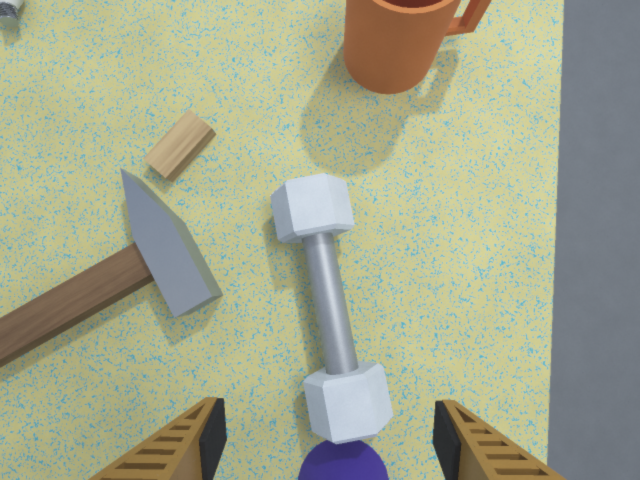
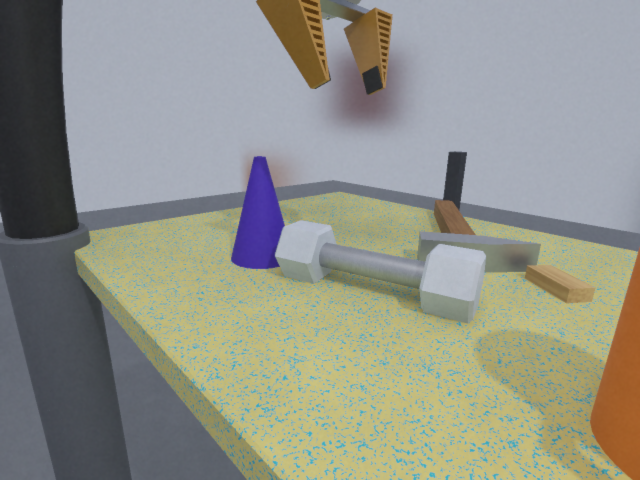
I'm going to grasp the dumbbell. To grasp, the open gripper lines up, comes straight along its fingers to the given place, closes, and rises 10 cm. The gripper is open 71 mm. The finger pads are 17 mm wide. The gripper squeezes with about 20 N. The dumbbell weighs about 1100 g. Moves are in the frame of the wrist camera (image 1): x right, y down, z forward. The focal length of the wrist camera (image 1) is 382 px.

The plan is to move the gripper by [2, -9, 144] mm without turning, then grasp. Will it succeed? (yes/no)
no
